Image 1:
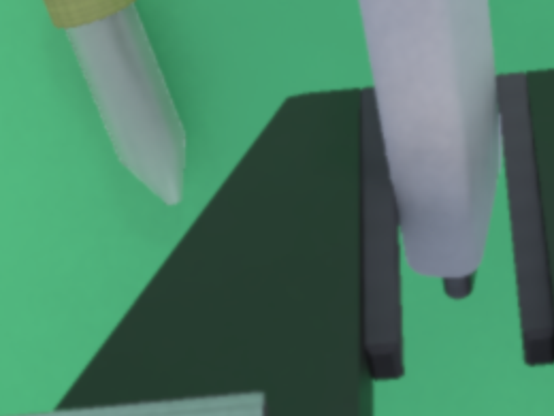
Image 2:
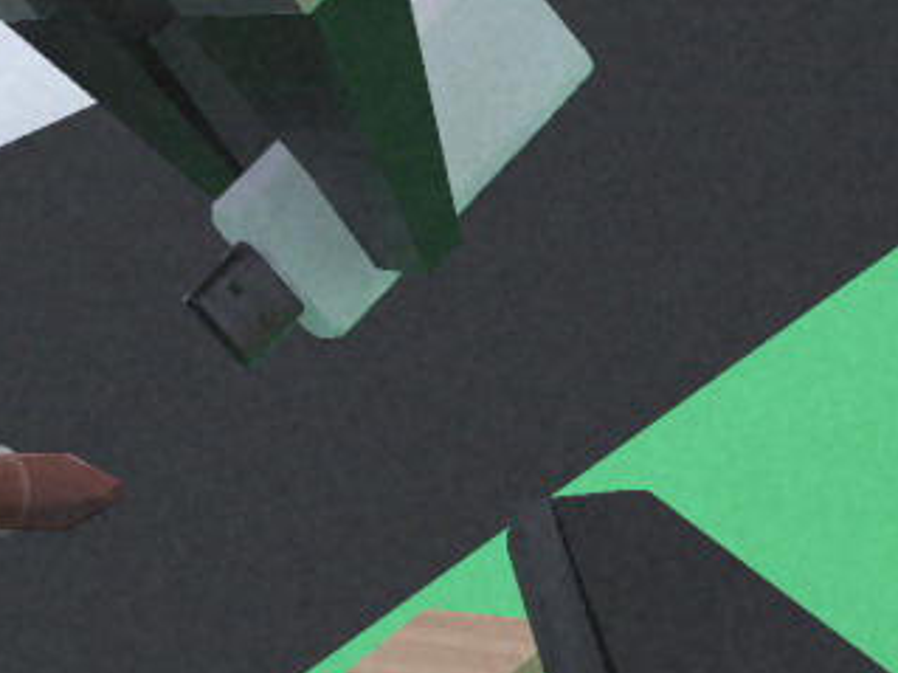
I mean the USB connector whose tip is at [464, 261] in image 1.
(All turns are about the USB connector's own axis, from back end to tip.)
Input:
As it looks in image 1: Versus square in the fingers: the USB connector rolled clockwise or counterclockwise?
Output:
clockwise

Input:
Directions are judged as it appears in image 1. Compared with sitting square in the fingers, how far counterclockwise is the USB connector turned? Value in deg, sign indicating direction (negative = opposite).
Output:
-12

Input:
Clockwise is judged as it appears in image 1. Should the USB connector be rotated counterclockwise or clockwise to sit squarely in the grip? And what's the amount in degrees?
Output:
counterclockwise, 12°

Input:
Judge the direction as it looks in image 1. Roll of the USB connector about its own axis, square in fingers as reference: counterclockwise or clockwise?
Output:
clockwise

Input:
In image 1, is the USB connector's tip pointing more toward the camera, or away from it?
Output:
away
